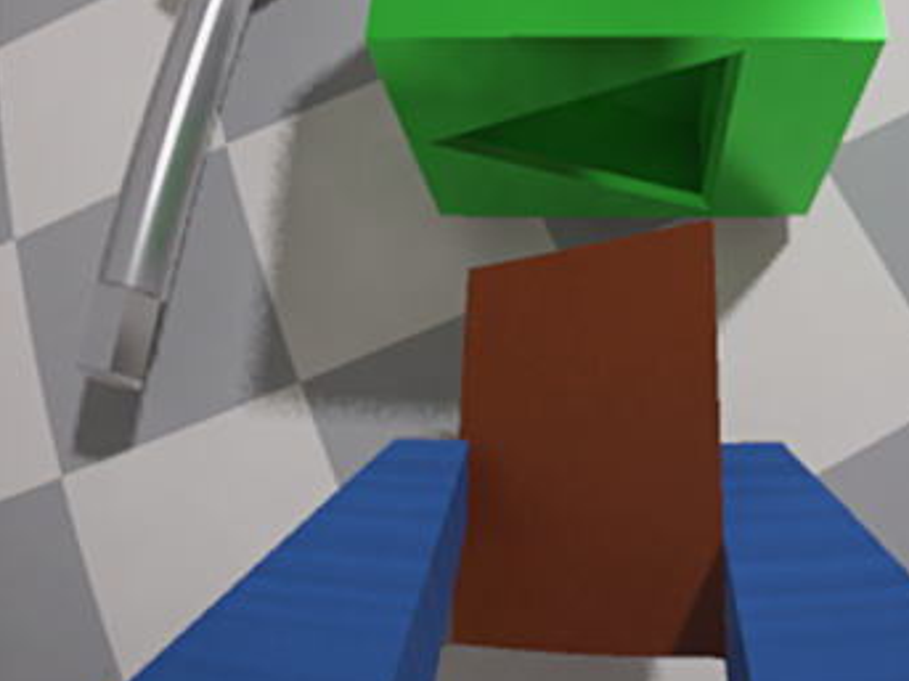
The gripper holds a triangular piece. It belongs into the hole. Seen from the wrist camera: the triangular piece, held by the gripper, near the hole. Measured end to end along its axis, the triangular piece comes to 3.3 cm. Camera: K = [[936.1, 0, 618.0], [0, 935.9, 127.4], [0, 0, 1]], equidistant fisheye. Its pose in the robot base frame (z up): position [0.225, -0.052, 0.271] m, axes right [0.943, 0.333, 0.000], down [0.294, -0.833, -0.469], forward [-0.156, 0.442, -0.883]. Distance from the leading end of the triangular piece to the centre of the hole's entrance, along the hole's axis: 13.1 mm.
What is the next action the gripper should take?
It's lined up and straight, so guide it straight in.

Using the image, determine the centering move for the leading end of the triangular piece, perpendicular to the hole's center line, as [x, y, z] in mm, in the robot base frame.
[0.2, 0.1, -1.1]

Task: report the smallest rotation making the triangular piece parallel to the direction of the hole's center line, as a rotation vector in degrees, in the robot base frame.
[0, 0, 0]

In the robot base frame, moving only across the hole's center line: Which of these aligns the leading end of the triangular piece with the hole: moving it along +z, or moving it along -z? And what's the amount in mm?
-z, 1.1 mm
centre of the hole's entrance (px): [625, 143]
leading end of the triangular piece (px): [622, 269]
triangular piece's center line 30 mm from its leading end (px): [623, 617]
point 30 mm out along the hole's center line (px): [625, 462]
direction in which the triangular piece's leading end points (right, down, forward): [0.00, -0.88, 0.47]
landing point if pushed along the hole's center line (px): [622, 137]
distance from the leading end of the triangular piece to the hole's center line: 1.1 mm
